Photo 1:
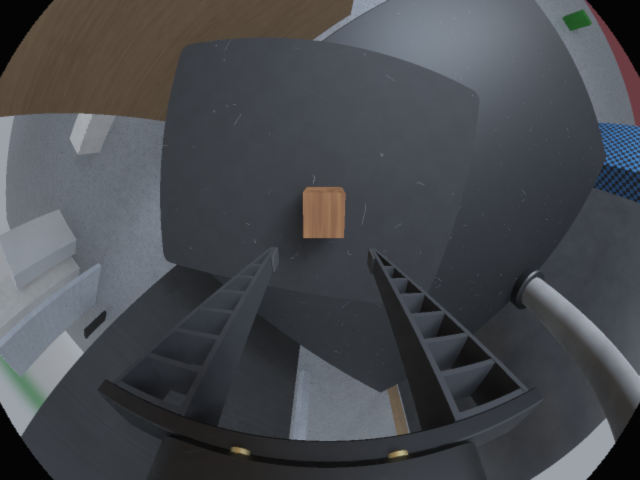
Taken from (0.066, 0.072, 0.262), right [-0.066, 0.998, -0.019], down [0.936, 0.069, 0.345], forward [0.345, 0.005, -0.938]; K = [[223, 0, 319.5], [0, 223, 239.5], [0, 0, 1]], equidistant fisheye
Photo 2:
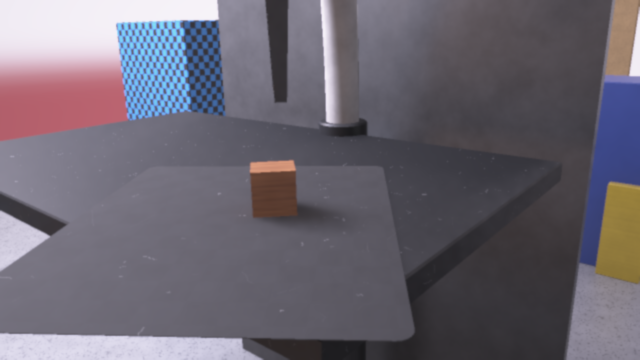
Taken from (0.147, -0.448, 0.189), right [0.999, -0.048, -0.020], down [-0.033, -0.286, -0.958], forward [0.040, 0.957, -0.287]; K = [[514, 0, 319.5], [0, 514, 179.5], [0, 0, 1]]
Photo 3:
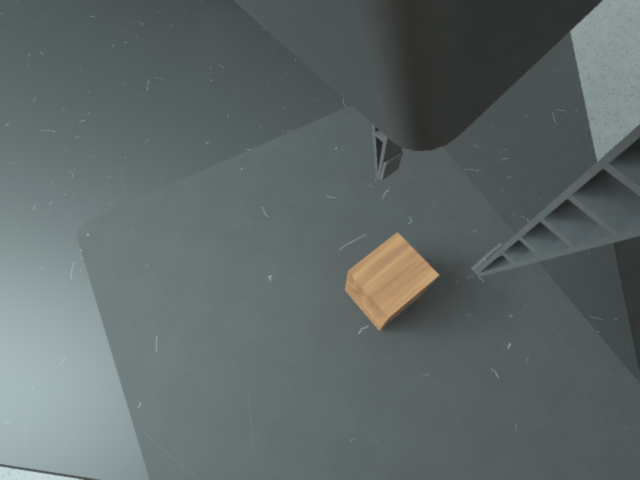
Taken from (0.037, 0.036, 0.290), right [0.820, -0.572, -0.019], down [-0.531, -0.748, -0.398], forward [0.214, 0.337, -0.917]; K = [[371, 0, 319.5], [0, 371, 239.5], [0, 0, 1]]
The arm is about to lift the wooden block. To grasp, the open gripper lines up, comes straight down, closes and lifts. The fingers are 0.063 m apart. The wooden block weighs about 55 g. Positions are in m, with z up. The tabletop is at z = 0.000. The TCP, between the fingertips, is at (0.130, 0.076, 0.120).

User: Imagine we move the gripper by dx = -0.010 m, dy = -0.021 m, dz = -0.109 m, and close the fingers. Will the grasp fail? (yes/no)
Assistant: yes

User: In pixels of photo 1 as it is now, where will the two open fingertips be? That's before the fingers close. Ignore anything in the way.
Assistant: (278, 207) and (333, 208)

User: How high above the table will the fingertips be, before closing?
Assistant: 0.011 m

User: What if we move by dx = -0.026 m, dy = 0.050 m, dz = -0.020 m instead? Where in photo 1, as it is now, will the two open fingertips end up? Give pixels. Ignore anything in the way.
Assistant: (349, 216) and (426, 219)

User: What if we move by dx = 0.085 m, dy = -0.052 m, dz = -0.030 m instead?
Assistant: (236, 313) and (296, 317)

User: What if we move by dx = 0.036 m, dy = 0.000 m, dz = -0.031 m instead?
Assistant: (285, 277) and (355, 278)

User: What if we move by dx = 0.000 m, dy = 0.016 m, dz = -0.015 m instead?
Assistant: (302, 248) and (383, 249)
